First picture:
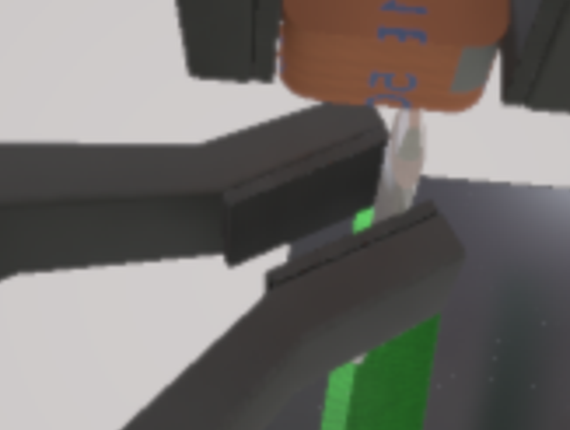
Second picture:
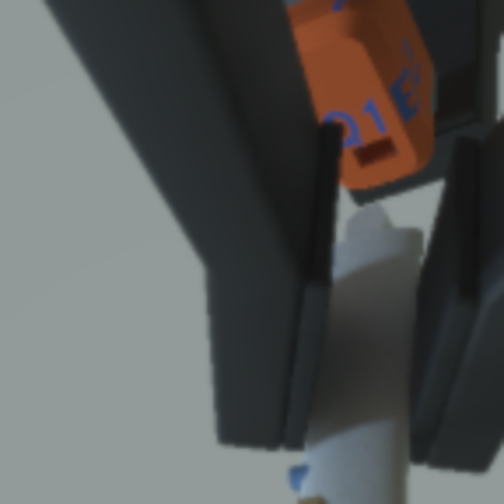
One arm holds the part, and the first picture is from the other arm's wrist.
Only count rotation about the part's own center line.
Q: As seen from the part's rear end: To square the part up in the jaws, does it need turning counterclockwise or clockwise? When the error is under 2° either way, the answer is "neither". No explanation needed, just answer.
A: clockwise

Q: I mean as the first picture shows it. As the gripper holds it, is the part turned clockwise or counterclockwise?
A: clockwise

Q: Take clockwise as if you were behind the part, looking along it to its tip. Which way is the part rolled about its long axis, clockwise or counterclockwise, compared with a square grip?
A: counterclockwise
